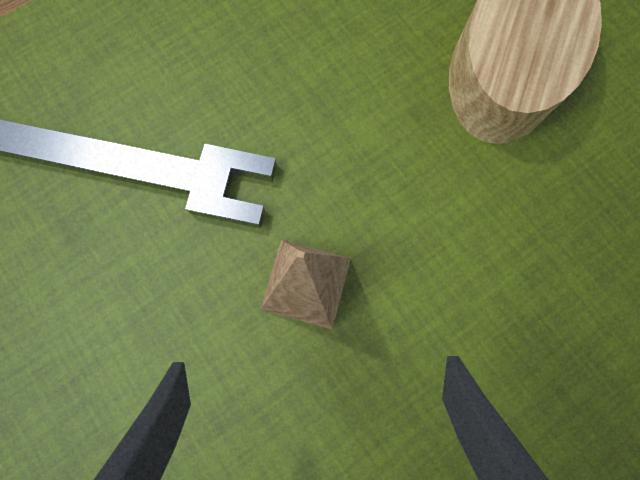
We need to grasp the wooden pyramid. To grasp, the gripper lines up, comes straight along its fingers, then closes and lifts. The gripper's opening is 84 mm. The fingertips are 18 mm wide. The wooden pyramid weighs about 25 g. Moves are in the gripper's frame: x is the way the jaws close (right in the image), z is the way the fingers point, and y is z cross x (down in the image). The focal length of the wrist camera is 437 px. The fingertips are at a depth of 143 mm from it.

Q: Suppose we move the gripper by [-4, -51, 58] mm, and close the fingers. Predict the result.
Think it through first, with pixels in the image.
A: Open fingertips: [199, 185] and [406, 182]
Their height above the table: 60 mm
Way in: clear.
Between the pads: nothing. They close 5 mm to the side of it.
Answer: The fingers miss it, and close on air.

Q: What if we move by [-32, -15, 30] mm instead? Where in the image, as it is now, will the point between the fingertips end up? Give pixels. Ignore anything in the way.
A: [231, 297]

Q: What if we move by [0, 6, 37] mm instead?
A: [315, 332]
